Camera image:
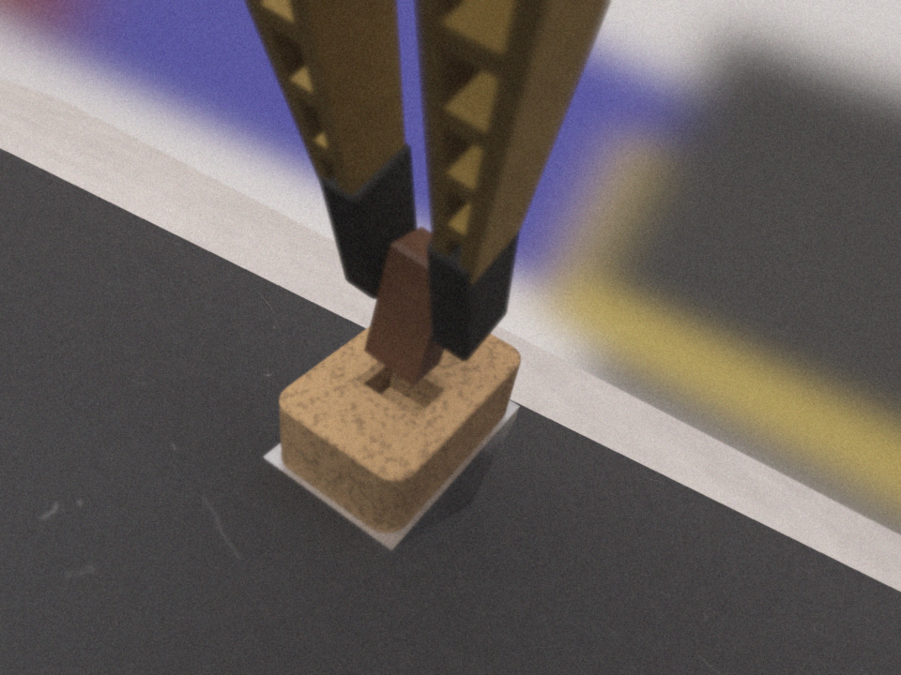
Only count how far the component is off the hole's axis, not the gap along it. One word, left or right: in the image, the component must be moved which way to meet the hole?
right

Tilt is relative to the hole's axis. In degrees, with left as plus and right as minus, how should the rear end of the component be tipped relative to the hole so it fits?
+6.8°

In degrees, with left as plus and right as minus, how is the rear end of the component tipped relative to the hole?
-6.8°
